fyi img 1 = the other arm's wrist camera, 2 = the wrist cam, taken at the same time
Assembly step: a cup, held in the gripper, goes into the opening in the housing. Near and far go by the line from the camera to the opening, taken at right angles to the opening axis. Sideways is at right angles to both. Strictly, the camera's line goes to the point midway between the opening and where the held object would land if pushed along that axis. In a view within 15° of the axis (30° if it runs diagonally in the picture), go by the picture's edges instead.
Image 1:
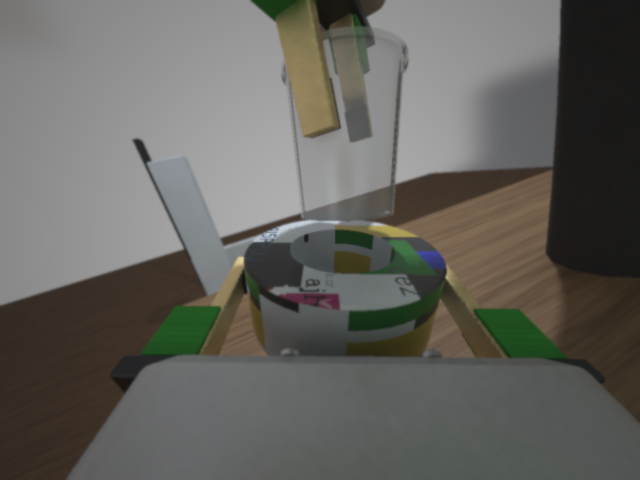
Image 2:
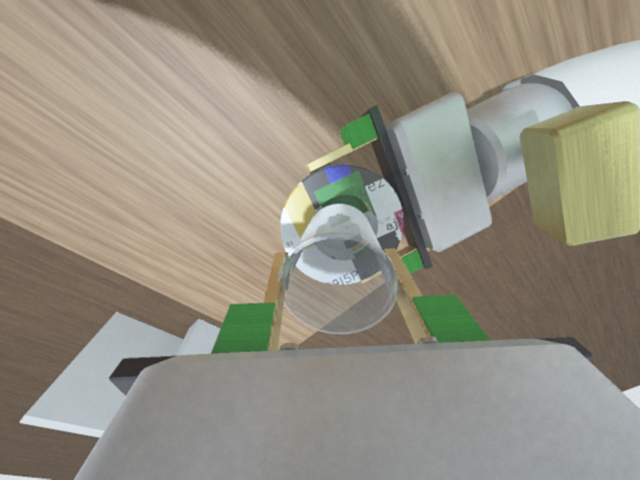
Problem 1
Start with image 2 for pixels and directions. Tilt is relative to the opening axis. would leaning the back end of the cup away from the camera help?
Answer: no

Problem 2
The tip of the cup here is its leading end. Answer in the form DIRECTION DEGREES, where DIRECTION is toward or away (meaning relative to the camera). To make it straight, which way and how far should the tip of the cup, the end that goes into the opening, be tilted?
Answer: away 3.0
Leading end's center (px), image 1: (346, 214)
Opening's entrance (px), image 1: (341, 246)
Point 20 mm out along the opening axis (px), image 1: (343, 203)
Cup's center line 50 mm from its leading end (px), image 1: (343, 92)
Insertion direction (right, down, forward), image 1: [-0.01, 0.92, 0.38]
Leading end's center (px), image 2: (339, 234)
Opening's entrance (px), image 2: (344, 229)
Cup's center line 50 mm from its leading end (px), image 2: (336, 279)
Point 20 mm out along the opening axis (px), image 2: (349, 237)
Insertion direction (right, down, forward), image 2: [-0.03, -0.29, 0.96]
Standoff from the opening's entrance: 13.7 mm
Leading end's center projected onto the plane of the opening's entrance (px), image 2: (336, 229)
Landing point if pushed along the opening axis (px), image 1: (344, 242)

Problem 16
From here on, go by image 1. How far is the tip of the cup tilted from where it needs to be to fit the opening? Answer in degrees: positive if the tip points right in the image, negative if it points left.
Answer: +4.4°

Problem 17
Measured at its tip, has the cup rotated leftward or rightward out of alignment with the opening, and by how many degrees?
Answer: Rightward, 4.4°

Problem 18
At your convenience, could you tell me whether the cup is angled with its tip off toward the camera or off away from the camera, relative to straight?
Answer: Toward

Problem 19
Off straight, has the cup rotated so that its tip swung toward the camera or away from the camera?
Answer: Toward the camera
